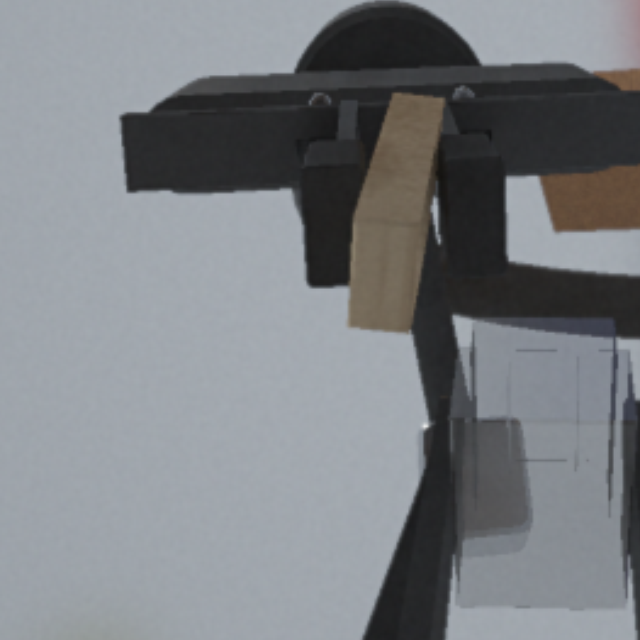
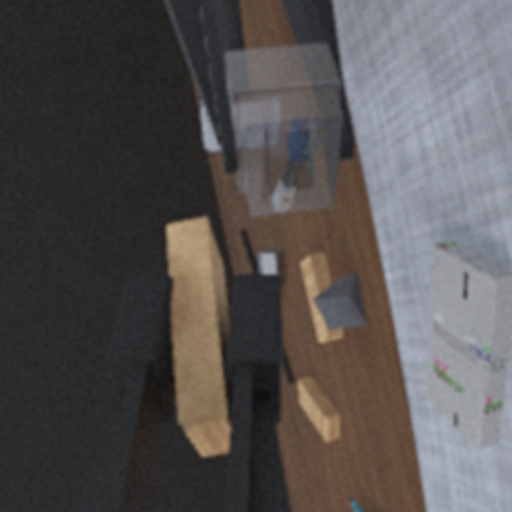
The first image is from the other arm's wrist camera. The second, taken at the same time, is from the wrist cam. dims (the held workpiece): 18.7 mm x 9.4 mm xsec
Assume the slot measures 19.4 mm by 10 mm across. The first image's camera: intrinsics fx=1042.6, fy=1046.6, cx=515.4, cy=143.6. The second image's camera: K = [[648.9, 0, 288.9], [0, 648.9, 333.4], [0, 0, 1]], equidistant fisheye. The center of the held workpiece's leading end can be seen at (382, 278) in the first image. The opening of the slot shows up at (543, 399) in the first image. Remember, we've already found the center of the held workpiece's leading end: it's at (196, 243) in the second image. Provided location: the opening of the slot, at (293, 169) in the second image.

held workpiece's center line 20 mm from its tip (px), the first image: (397, 214)
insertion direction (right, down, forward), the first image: [-0.03, 0.43, -0.90]
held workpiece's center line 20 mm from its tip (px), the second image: (201, 313)
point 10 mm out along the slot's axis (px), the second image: (301, 203)
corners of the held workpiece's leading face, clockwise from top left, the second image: (170, 224), (204, 217), (220, 262), (188, 268)
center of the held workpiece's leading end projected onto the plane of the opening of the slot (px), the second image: (195, 238)
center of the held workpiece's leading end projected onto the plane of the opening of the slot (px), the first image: (380, 284)
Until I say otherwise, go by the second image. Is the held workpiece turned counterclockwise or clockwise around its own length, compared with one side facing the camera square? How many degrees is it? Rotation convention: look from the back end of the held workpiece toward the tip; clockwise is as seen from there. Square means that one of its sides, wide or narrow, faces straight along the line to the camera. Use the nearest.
10.3 degrees counterclockwise
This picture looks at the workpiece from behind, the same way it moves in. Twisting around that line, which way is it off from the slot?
Counterclockwise.
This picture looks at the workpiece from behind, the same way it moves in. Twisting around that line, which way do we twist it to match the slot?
Clockwise.
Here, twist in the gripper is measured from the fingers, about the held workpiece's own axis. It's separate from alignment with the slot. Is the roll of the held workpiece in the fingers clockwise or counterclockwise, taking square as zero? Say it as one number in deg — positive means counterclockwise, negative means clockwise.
6.5
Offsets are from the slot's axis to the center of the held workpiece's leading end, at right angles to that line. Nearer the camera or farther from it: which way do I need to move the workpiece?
Nearer the camera.
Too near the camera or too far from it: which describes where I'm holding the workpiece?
Too far from it.
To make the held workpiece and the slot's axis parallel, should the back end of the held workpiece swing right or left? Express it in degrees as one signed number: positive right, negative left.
1.2
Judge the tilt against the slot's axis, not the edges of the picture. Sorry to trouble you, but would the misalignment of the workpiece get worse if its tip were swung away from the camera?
Yes
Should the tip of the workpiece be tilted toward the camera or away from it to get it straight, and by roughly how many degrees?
Toward the camera, 1.9°
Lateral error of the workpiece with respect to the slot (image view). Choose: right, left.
Left
